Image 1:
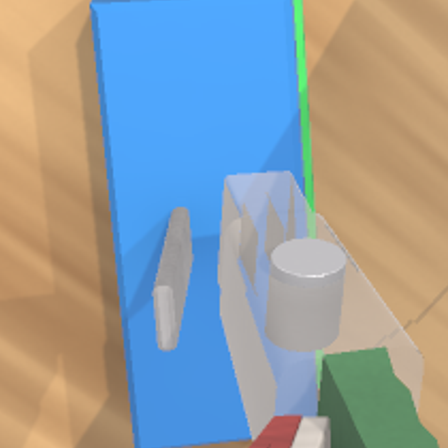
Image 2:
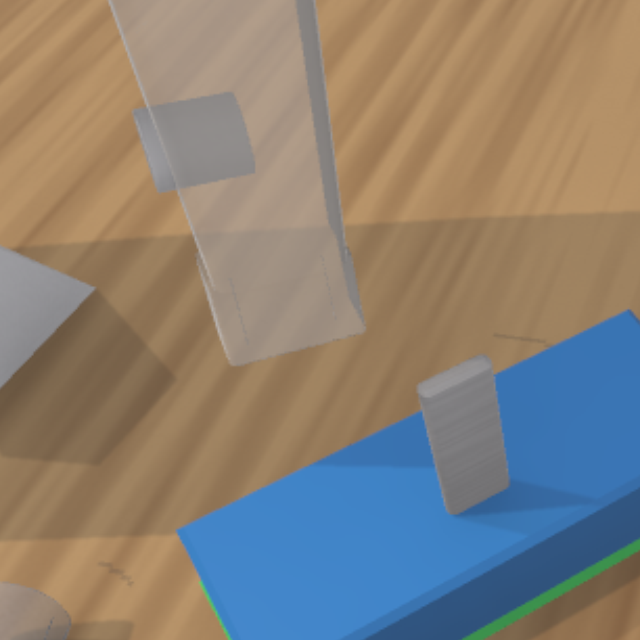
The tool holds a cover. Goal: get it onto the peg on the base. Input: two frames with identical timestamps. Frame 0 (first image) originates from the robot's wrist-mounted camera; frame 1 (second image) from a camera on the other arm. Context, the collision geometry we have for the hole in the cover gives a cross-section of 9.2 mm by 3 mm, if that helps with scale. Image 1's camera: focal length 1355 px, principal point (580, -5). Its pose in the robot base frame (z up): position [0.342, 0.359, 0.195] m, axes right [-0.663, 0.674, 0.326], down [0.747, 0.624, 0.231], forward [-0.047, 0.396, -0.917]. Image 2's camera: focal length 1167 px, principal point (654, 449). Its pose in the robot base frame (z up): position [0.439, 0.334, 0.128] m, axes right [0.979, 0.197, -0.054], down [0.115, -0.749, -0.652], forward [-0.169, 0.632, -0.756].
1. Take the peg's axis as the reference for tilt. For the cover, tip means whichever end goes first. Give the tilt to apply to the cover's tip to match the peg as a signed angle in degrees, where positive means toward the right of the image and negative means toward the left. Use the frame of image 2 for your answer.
+4°

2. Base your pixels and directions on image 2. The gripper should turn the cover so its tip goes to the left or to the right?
So the tip goes to the right.

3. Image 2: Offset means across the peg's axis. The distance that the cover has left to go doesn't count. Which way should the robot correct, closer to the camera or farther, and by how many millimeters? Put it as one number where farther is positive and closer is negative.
-7.8 mm

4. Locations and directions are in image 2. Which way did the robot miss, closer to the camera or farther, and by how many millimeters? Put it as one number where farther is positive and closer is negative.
+7.8 mm

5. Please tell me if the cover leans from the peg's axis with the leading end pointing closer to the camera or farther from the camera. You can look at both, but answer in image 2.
Closer

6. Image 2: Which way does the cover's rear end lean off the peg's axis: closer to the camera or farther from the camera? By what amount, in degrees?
15° farther

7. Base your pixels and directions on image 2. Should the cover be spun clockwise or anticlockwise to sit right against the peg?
anticlockwise

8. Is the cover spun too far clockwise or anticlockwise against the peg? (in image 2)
clockwise

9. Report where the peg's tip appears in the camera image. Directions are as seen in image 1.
(164, 320)

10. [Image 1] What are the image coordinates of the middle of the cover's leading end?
(253, 225)

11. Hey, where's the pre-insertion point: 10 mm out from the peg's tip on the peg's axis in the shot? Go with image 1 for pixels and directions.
(155, 362)

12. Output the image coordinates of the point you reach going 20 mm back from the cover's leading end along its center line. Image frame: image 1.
(296, 320)

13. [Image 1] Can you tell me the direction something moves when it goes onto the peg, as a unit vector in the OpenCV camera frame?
[-0.19, -0.24, 0.95]

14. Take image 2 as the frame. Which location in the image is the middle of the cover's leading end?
(292, 332)

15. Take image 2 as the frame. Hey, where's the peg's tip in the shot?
(454, 372)

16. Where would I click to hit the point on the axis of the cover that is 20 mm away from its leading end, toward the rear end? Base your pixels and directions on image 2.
(248, 154)

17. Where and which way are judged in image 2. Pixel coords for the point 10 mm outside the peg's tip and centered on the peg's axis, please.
(441, 309)

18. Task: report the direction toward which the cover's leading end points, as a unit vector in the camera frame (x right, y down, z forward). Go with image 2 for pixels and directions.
[0.00, 0.77, 0.64]

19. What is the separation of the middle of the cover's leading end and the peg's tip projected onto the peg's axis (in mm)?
3.3

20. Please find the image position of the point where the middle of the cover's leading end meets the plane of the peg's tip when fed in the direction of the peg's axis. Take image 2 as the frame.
(299, 352)

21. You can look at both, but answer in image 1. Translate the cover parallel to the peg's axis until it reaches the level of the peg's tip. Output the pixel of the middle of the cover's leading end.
(254, 214)
